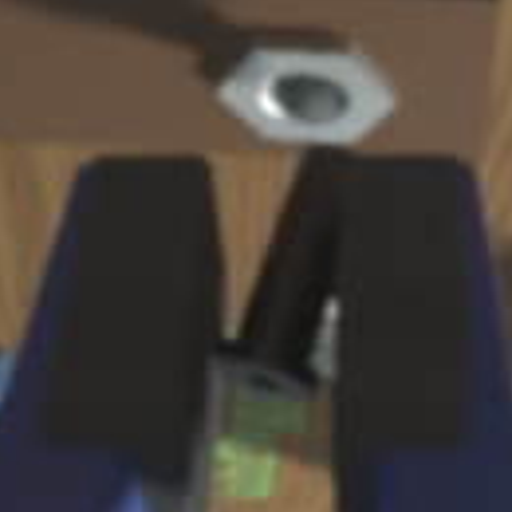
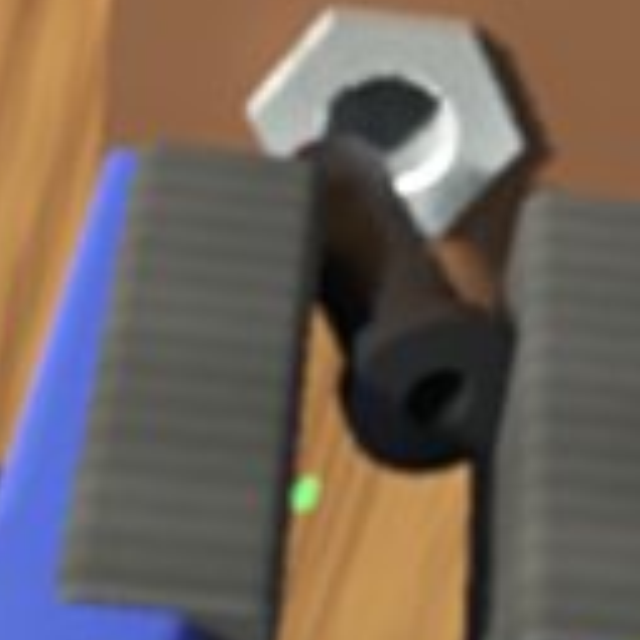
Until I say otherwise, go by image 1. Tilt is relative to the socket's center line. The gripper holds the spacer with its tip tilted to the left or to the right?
The tip is tilted to the right.
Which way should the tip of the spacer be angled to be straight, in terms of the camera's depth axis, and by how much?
Away from the camera, 6°
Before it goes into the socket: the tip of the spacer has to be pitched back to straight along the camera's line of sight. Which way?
Away from the lens
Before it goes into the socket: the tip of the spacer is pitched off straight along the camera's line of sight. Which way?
Toward the lens
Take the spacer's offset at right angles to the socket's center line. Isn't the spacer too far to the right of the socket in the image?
Yes
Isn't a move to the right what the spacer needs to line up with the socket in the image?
No
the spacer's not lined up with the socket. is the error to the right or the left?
to the right
